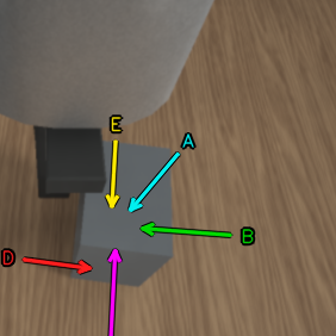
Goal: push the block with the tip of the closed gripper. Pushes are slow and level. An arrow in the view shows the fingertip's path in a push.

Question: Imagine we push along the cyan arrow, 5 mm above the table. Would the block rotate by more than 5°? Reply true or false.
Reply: false
